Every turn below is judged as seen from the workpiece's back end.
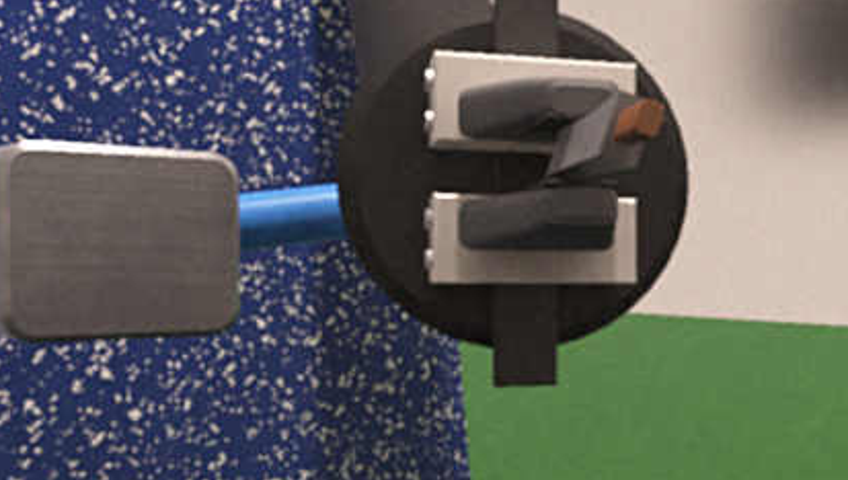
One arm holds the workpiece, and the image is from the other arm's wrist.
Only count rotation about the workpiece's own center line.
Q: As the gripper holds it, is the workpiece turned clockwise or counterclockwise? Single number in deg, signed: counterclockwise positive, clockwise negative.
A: 18
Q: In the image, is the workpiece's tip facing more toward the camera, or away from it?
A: toward
